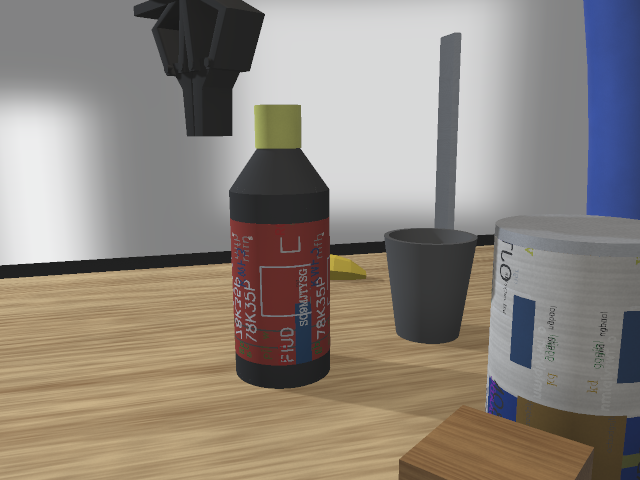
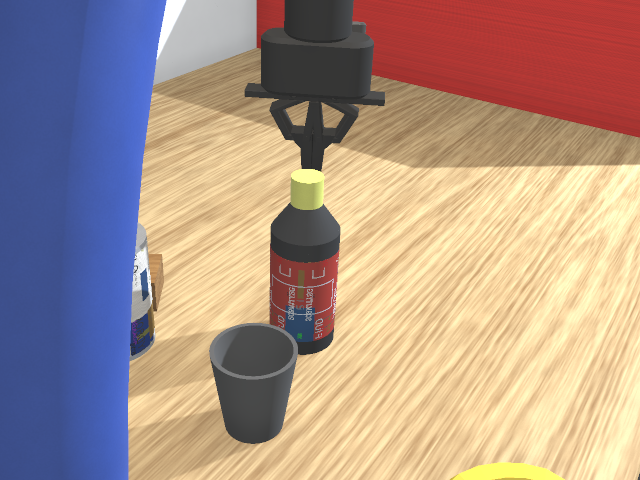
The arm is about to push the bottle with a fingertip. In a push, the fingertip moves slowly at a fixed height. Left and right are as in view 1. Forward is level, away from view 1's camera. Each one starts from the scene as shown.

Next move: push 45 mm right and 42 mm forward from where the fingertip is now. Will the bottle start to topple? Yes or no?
Yes

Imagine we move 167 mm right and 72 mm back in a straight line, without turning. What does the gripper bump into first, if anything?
Nothing

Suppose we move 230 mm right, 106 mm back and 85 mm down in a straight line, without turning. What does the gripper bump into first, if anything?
The can

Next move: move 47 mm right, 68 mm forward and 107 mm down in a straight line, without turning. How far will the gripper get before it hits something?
About 27 mm
